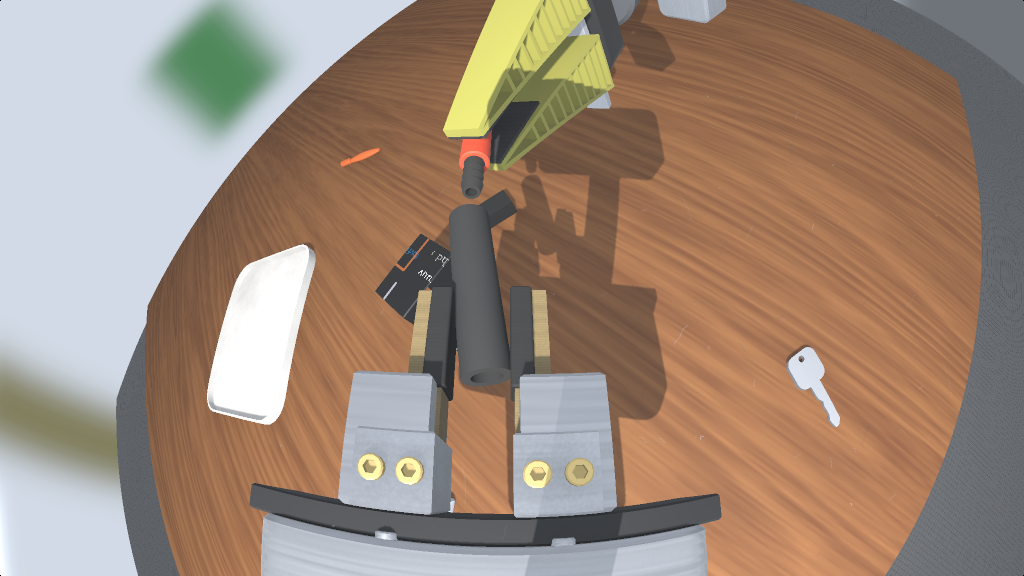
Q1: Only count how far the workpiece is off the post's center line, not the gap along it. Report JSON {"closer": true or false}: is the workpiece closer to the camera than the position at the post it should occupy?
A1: {"closer": false}
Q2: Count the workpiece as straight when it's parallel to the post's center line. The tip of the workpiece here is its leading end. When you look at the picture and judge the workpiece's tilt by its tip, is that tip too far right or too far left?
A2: The tip is too far left.
